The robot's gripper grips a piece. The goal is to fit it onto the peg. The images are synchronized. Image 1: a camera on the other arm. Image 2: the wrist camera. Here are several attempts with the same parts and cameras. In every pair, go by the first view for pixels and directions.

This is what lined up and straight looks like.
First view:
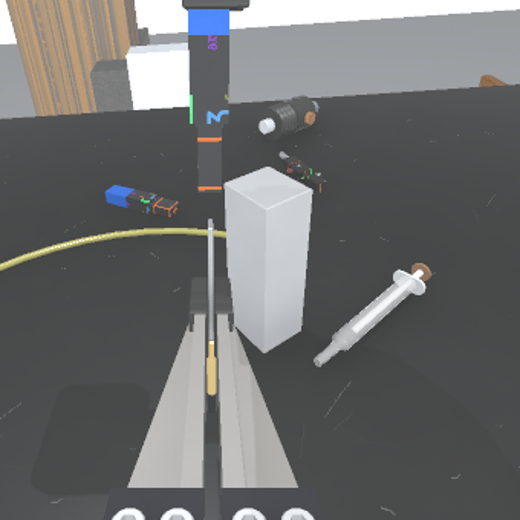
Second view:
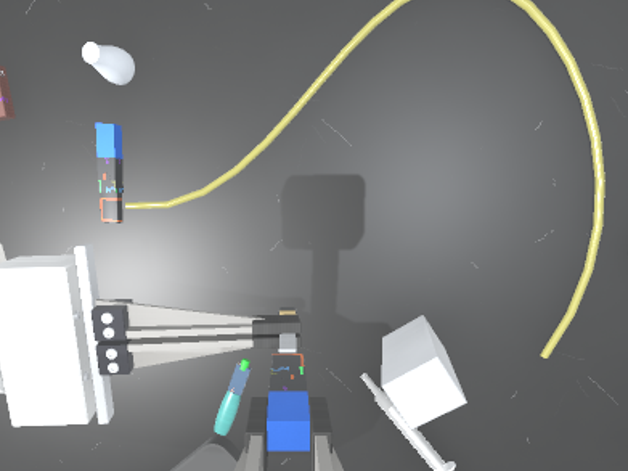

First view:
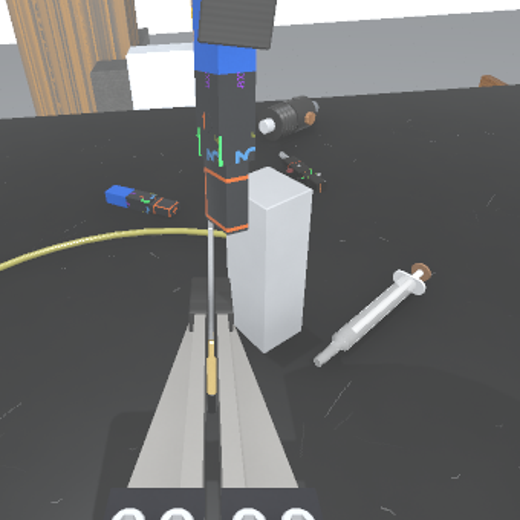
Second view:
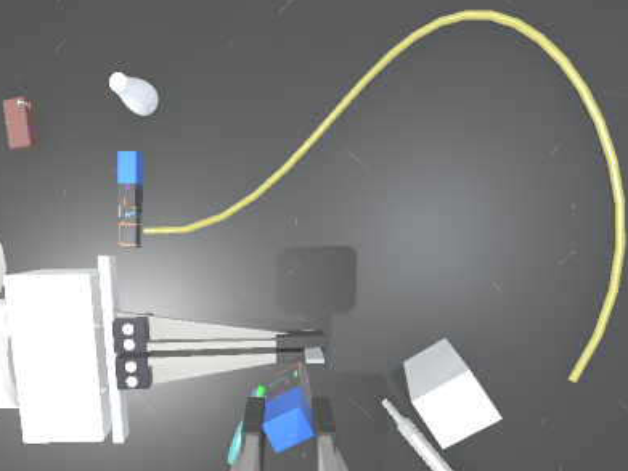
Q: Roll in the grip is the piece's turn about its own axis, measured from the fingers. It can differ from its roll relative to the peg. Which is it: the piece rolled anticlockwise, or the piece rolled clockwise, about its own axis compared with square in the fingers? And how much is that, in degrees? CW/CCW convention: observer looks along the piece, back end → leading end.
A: Anticlockwise, 27 degrees

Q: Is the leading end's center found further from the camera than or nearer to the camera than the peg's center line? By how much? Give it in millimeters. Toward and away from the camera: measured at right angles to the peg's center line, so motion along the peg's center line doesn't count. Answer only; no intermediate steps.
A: Nearer, 11.3 mm

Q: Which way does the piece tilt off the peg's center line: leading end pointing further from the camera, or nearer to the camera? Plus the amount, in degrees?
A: Further, 2 degrees

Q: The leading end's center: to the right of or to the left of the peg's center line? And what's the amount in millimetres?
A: Right, 5.4 mm

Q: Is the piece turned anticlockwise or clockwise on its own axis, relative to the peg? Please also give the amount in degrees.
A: Anticlockwise, 27 degrees
